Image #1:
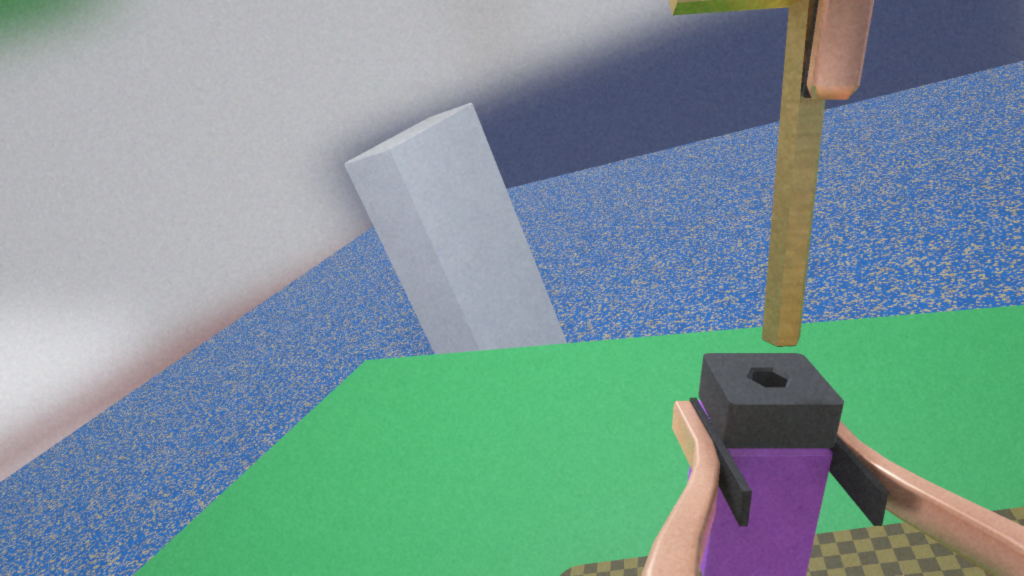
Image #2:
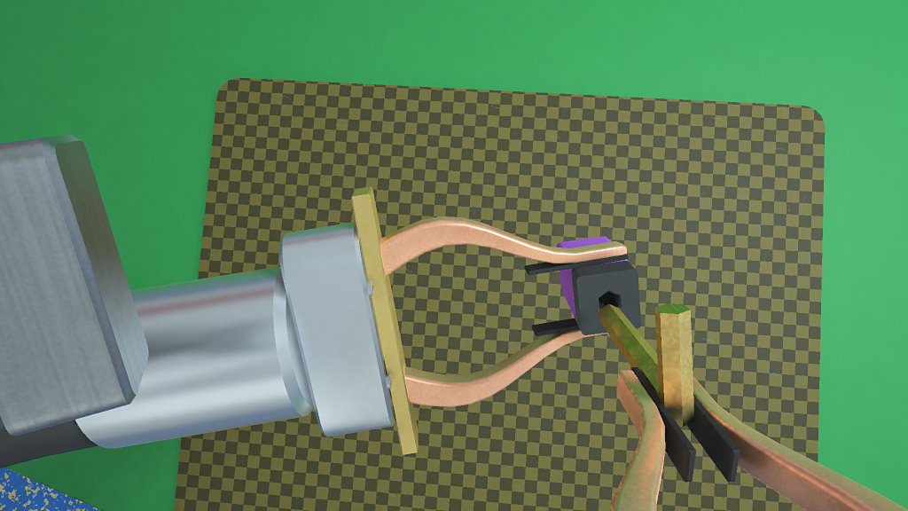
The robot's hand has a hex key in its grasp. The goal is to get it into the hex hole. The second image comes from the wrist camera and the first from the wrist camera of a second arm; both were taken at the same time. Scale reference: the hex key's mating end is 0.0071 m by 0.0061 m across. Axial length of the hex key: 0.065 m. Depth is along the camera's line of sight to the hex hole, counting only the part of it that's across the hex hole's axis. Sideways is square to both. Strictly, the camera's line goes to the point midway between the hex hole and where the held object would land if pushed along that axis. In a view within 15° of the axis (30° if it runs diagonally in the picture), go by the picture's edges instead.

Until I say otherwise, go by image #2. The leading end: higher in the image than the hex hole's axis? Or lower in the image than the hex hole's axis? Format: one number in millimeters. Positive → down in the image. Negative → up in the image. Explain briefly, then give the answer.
Leading end at (609, 314), hex hole at (609, 302)
Gap along the axis ≈ 9.1 mm
Pushed straight in, it lands at (602, 303)
Its miss has a component of 0.9 px down in the image
Scale that way ≈ 2.85 px/mm
Offset = 0.9 / 2.85 = 0.3 mm
Answer: 0.3
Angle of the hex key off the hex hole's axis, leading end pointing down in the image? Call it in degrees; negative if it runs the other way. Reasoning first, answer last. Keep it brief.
Leading end at (609, 314)
50 mm back along its center line: (659, 381)
If it were straight, that would be at (659, 394)
The difference has a component of 13.0 px up in the image
At about 3.87 px/mm, that's 13.0 / 3.87 = 3.4 mm
Its rear end leans asin(3.4 / 50) = 4° that way, so its leading end points down in the image
Answer: 4
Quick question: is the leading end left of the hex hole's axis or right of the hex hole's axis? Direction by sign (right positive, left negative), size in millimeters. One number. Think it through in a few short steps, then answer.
Leading end at (609, 314), hex hole at (609, 302)
Gap along the axis ≈ 9.1 mm
Pushed straight in, it lands at (602, 303)
Its miss has a component of 6.7 px left
Scale that way ≈ 3.04 px/mm
Offset = 6.7 / 3.04 = 2.2 mm
Answer: -2.2
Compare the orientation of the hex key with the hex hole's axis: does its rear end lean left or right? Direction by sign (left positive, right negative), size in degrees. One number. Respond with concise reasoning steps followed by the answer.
Leading end at (609, 314)
50 mm back along its center line: (659, 381)
If it were straight, that would be at (659, 394)
The difference has a component of 1.1 px left
At about 4.31 px/mm, that's 1.1 / 4.31 = 0.3 mm
Its rear end leans asin(0.3 / 50) = 0° that way
Answer: 0
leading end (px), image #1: (780, 340)
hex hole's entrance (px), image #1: (769, 377)
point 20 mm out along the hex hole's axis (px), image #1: (785, 281)
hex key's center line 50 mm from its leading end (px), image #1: (807, 57)
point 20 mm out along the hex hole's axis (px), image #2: (625, 327)
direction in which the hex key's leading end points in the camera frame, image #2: [0.02, -0.22, 0.98]
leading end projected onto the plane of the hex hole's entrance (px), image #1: (773, 382)
